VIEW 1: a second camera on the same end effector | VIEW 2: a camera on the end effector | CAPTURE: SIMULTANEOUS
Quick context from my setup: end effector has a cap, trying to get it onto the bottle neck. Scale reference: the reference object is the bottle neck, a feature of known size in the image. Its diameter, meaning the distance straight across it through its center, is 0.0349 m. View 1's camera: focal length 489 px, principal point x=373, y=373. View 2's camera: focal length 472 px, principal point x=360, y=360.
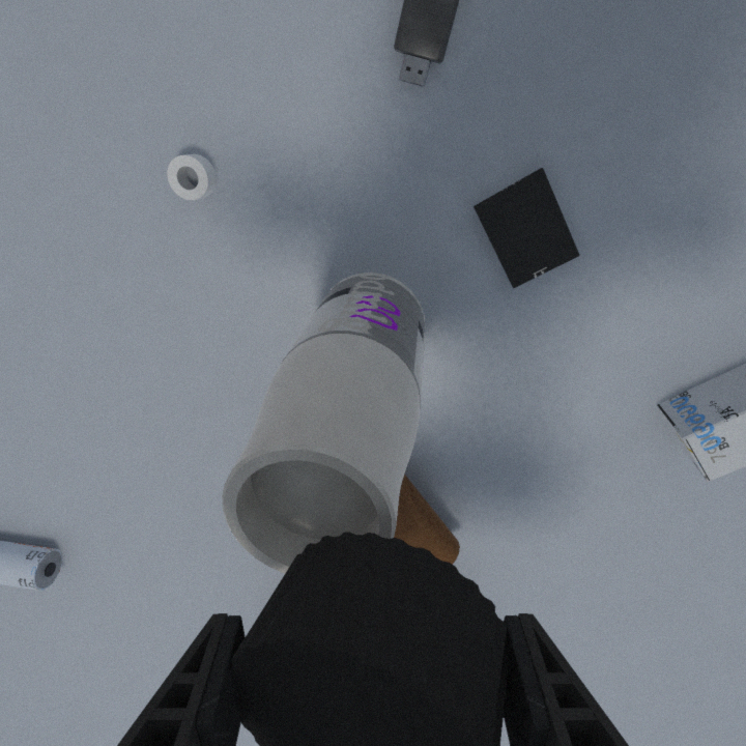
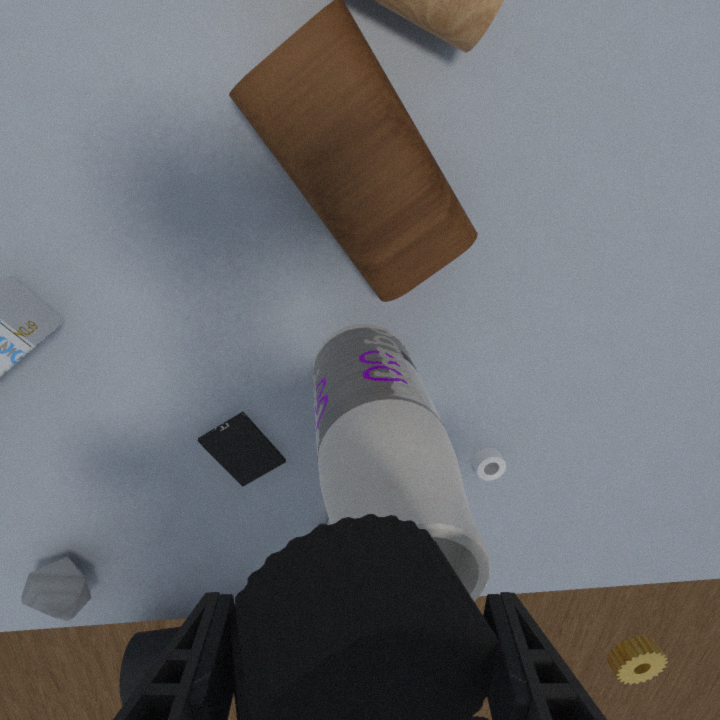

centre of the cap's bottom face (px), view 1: x=391, y=622
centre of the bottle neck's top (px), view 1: x=306, y=519
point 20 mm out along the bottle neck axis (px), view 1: x=277, y=609
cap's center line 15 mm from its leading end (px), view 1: x=362, y=704
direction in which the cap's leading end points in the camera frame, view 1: [0.34, -0.43, 0.84]
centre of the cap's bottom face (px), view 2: x=342, y=602
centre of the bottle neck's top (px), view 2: x=417, y=583
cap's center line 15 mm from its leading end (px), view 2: x=370, y=680
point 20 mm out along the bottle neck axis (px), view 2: x=441, y=674
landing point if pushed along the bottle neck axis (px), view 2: x=337, y=553
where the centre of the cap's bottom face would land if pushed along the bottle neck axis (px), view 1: x=396, y=571
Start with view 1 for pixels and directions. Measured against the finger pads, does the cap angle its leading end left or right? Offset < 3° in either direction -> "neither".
right
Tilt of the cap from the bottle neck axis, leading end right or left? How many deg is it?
13° right
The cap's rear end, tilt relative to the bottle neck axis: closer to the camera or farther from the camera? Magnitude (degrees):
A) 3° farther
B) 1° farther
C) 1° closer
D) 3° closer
A
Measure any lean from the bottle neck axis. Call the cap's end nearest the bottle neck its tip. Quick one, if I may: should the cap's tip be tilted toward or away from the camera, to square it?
Away
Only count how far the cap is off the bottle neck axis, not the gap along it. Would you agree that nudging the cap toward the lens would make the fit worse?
No
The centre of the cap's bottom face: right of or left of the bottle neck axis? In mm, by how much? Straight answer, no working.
19.5 mm right
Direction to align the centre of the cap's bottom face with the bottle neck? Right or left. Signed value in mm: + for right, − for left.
-19.5
